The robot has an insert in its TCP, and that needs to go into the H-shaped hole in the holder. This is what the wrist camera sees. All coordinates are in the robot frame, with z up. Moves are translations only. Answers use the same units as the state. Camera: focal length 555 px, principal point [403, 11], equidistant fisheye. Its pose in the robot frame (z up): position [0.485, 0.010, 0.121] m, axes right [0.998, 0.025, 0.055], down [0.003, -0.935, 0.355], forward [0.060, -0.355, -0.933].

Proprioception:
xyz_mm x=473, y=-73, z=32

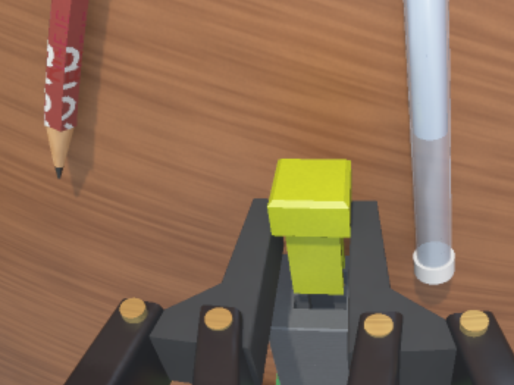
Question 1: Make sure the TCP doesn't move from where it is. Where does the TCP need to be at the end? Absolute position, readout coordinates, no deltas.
x=473, y=-73, z=32

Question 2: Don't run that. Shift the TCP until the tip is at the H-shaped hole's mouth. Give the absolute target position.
x=473, y=-78, z=32
